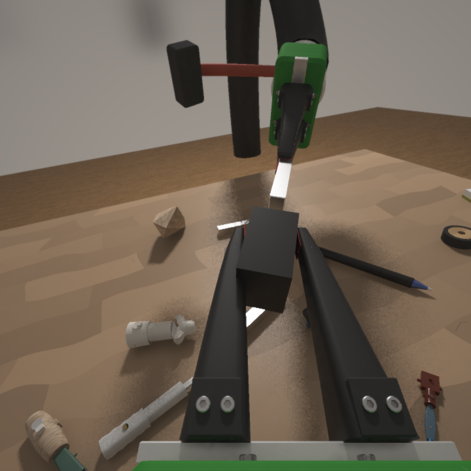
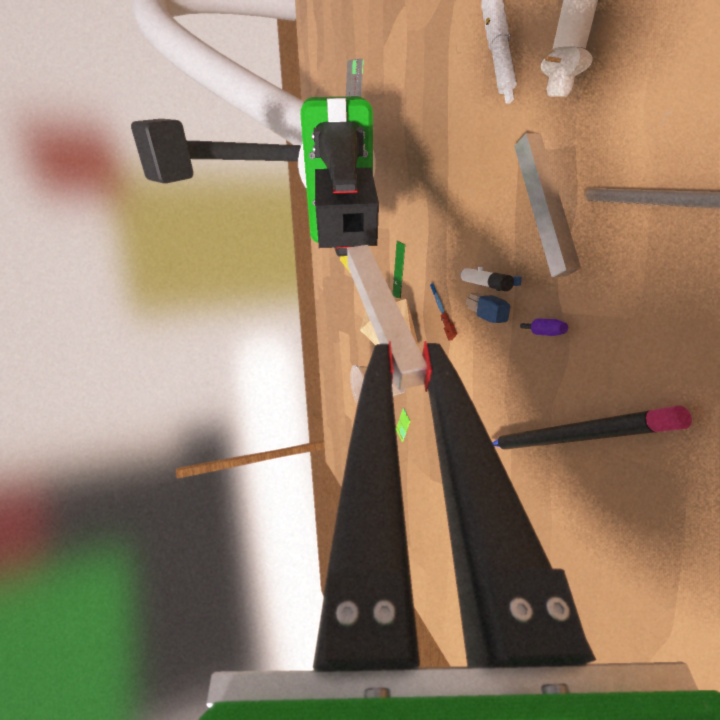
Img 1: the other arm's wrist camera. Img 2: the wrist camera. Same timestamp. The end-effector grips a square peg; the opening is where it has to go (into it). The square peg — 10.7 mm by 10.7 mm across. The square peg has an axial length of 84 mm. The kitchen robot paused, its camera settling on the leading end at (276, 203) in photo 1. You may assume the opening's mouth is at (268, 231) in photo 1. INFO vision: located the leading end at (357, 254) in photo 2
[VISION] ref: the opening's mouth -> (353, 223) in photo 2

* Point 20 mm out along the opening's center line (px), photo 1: (272, 210)
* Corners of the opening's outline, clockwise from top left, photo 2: (343, 214), (363, 213), (363, 231), (343, 232)
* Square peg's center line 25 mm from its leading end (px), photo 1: (280, 187)
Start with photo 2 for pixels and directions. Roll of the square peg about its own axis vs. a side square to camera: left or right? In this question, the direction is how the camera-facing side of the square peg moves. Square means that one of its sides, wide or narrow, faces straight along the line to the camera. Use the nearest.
Right
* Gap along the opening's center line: 27.9 mm
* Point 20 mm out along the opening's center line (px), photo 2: (356, 243)
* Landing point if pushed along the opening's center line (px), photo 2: (353, 225)
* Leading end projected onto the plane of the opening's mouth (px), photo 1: (271, 232)
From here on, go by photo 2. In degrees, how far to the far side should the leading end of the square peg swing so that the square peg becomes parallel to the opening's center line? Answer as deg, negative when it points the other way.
2
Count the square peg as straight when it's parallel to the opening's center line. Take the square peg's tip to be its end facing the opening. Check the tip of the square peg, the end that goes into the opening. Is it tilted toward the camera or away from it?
Toward the camera
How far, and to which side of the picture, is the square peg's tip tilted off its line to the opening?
10° to the left
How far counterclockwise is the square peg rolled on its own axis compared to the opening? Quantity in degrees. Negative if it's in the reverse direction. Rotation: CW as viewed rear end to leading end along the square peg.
0
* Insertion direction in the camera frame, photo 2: [-0.08, -0.74, 0.67]
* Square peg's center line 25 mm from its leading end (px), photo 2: (370, 284)
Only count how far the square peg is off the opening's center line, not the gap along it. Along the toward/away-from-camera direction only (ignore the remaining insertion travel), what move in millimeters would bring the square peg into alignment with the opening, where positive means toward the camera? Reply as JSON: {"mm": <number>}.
{"mm": 1.7}
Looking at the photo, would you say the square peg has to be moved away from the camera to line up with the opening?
No
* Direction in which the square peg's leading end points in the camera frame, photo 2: [-0.26, -0.73, 0.64]
